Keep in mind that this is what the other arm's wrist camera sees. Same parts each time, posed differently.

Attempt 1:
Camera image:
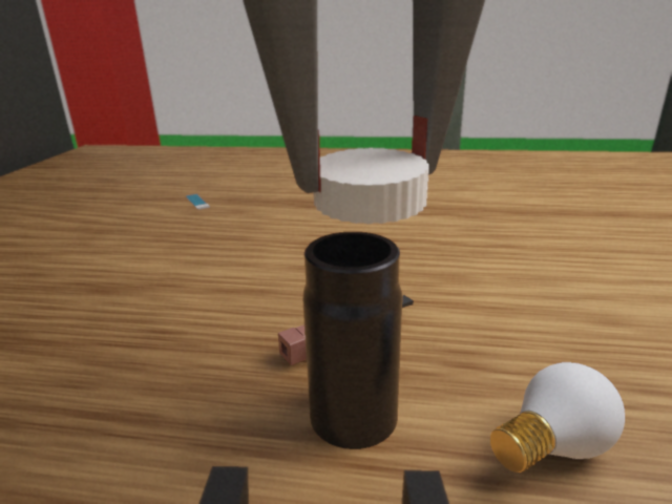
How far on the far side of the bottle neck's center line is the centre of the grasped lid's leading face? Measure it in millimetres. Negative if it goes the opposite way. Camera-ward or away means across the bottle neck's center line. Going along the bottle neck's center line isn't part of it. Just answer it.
2.9
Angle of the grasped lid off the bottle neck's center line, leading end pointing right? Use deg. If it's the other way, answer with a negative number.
0
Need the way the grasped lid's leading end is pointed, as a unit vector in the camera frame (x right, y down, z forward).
[0.03, 0.88, 0.47]

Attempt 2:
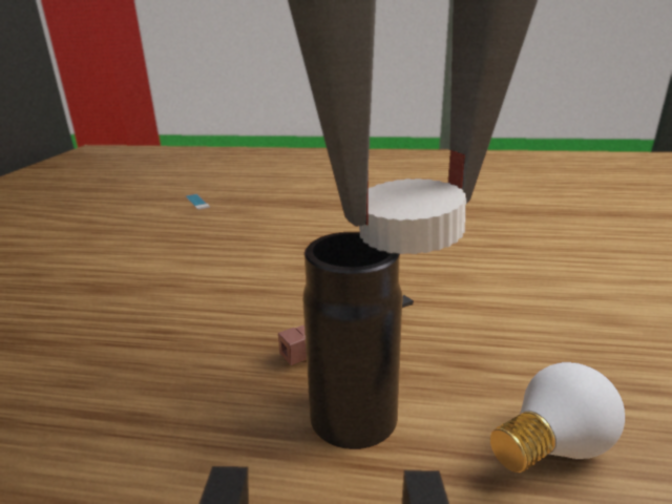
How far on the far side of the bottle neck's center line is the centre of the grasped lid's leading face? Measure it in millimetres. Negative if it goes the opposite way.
13.7
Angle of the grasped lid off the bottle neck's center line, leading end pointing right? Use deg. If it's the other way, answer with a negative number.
4
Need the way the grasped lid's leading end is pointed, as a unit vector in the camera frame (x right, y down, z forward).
[0.10, 0.88, 0.47]

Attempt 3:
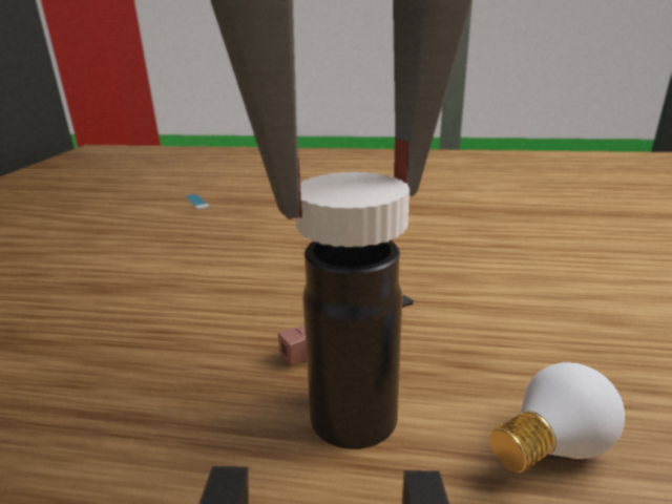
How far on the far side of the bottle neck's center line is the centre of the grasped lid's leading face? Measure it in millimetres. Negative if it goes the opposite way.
0.0
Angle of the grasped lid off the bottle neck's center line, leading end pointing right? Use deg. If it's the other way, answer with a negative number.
0
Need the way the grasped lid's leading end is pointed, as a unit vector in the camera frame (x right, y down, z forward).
[0.02, 0.90, 0.43]

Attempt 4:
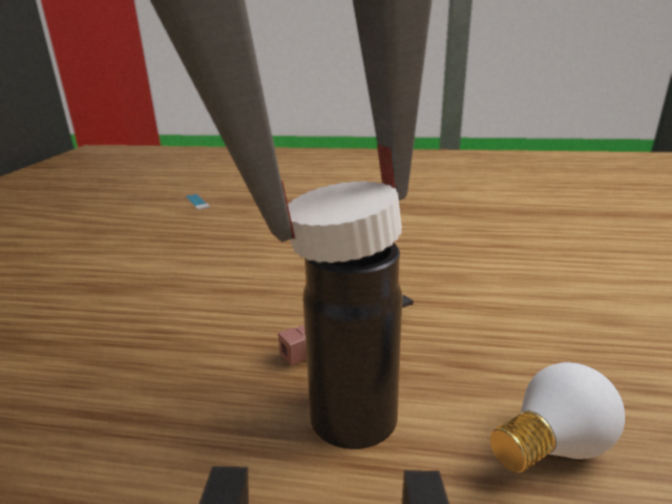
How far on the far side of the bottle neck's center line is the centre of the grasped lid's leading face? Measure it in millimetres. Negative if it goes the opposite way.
-1.3
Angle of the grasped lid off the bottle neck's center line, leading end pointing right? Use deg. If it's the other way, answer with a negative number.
8
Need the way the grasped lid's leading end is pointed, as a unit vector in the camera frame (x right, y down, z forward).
[0.17, 0.88, 0.44]

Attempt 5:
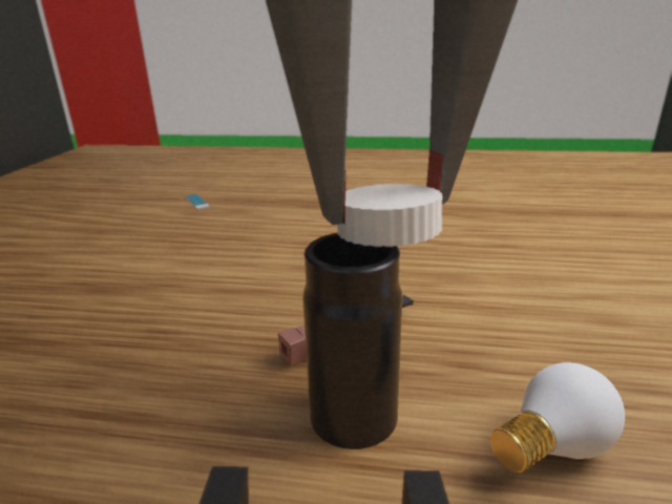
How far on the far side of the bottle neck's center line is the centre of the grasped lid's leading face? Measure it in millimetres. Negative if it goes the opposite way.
12.9
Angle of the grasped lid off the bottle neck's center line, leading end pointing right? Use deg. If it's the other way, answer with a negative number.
2
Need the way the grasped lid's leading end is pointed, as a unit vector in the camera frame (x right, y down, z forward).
[0.06, 0.94, 0.34]

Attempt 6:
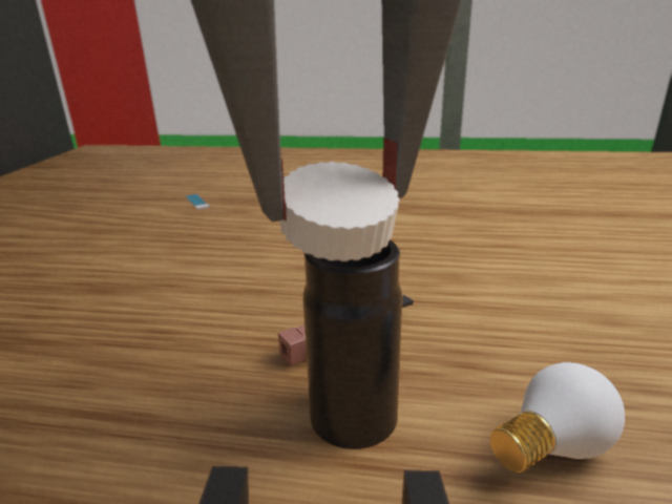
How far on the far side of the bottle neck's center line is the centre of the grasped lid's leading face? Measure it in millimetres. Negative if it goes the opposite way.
-3.4
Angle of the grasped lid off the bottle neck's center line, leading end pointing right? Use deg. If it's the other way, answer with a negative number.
-7
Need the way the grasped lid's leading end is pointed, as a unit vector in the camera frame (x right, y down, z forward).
[-0.09, 0.76, 0.64]

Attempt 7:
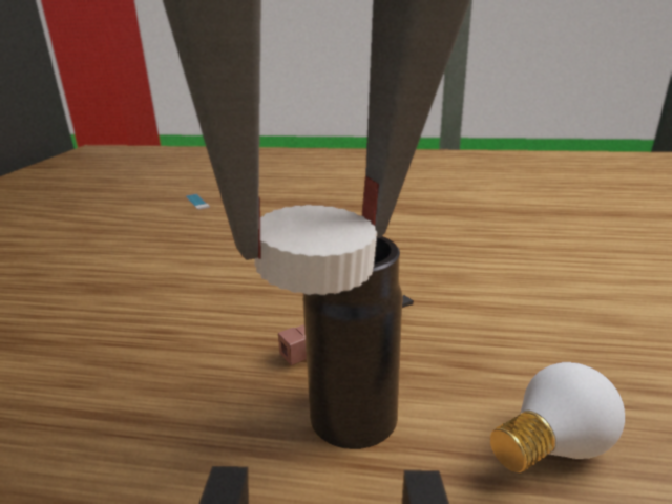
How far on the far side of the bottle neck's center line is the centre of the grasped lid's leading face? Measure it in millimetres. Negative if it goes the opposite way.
-14.9
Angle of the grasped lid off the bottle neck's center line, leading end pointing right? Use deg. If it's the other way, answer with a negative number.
-5
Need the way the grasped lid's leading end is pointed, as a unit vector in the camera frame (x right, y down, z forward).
[-0.06, 0.89, 0.45]

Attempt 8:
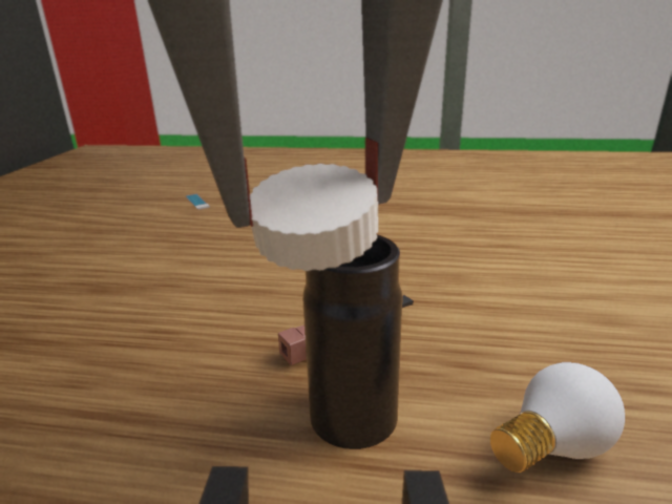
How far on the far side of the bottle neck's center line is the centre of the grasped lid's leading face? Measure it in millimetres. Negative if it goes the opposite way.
-17.8
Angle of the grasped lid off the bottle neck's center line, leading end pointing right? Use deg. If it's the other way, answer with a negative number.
3
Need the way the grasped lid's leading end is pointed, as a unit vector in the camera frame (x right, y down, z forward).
[0.08, 0.78, 0.62]
